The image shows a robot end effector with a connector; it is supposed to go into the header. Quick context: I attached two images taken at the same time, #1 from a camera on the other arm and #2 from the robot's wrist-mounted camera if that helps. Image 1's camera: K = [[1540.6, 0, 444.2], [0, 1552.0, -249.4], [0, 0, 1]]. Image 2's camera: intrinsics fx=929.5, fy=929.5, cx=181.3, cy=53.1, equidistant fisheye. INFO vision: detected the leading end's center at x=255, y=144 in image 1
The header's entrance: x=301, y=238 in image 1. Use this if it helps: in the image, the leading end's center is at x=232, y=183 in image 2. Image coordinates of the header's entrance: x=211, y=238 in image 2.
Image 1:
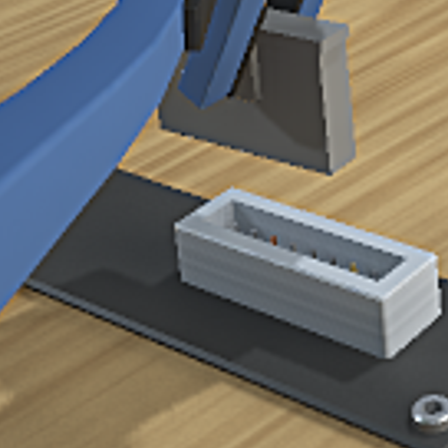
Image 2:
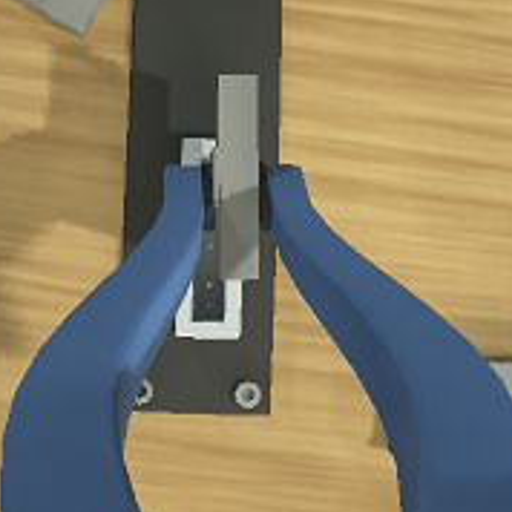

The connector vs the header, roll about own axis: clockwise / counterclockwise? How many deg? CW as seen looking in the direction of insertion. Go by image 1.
counterclockwise, 2°
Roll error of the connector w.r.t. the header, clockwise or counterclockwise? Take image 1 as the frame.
counterclockwise
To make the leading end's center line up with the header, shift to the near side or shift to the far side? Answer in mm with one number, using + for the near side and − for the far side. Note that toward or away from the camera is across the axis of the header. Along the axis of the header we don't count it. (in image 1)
10.8
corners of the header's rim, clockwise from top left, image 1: x=201, y=219, x=232, y=199, x=407, y=258, x=378, y=281
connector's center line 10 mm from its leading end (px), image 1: x=249, y=87
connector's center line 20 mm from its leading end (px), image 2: x=237, y=177
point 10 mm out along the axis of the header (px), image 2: x=212, y=238
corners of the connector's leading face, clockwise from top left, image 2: x=215, y=96, x=247, y=96, x=248, y=270, x=216, y=271
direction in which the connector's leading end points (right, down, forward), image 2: [0.00, 0.19, 0.98]
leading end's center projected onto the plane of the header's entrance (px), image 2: x=229, y=186
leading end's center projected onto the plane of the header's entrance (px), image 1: x=262, y=210
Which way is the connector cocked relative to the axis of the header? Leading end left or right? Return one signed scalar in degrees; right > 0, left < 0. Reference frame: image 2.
0
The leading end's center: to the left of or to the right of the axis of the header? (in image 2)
right
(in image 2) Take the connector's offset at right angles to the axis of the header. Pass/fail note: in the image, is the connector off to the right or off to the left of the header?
Off to the right
